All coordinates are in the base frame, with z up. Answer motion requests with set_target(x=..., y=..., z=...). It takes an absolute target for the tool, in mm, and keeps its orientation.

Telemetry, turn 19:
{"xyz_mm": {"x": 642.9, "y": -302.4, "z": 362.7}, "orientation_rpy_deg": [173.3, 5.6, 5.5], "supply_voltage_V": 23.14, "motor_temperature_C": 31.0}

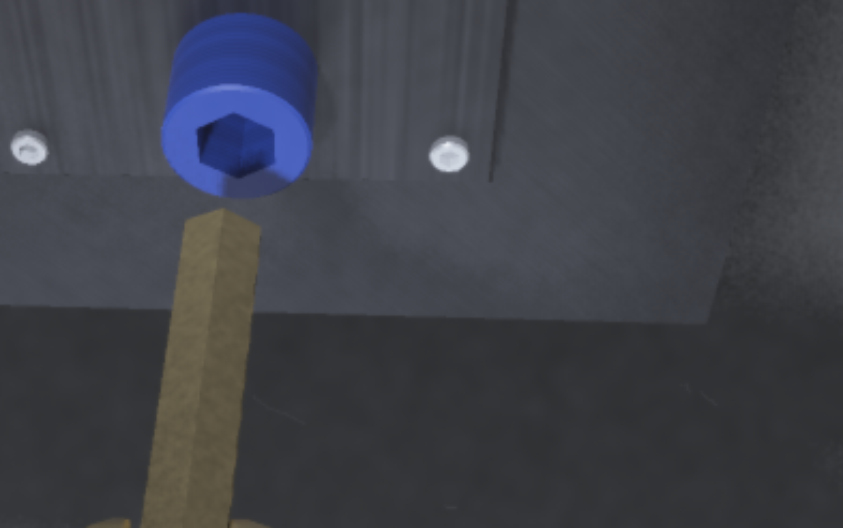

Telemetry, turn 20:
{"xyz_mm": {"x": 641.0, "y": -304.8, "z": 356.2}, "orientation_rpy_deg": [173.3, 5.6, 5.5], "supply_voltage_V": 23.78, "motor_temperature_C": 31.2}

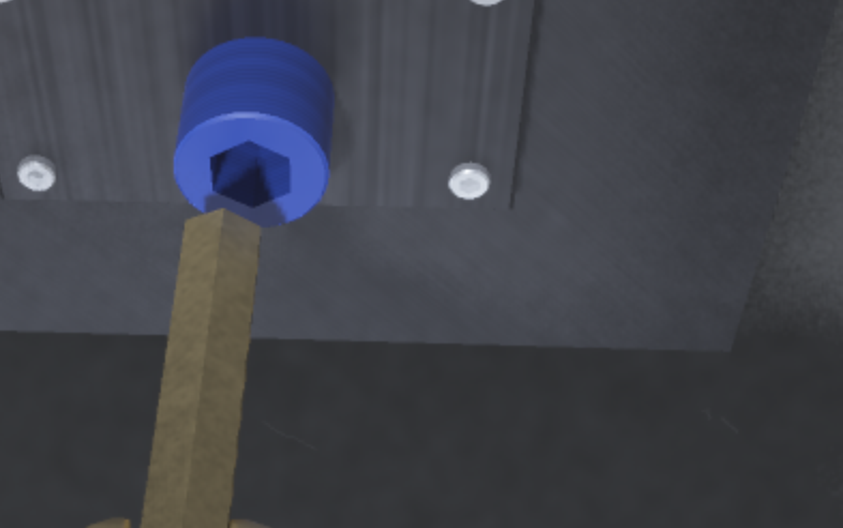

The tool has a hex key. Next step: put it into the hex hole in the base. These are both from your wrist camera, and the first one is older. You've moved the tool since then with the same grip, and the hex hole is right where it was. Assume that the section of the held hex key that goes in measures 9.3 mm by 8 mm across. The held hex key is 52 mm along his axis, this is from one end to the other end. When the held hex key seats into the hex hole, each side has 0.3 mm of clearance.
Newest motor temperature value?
31.2 C
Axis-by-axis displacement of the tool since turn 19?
{"x": -1.9, "y": -2.4, "z": -6.5}
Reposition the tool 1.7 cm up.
set_target(x=641.0, y=-304.8, z=373.2)
